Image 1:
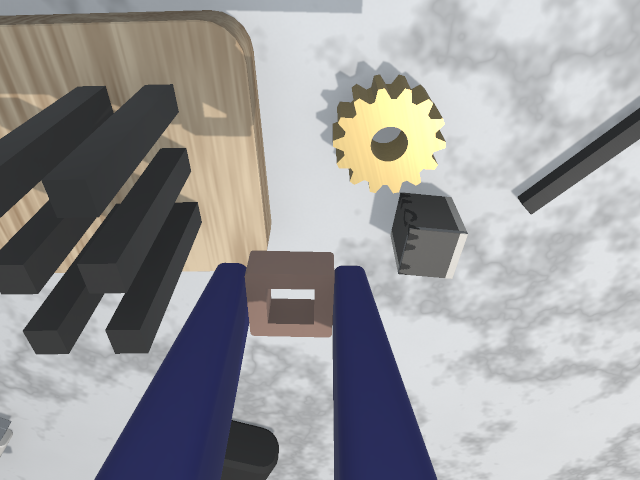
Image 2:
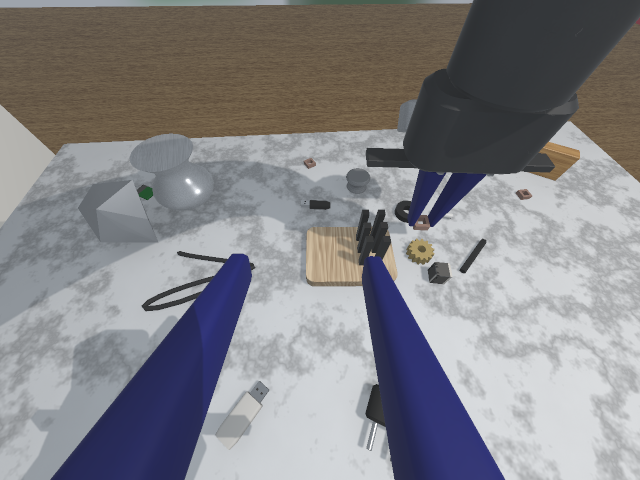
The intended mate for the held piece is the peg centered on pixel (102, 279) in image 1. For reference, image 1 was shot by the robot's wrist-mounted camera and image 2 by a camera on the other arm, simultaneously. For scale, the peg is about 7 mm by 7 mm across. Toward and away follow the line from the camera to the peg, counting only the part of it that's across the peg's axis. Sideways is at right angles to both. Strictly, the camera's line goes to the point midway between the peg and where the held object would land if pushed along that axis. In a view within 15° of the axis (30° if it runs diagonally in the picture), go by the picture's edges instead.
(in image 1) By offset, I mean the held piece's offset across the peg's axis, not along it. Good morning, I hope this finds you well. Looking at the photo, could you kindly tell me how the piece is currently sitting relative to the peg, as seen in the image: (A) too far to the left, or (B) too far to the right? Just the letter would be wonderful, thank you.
B
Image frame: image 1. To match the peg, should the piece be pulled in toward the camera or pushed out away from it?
Pushed out
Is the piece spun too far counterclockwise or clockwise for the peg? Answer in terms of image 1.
Clockwise
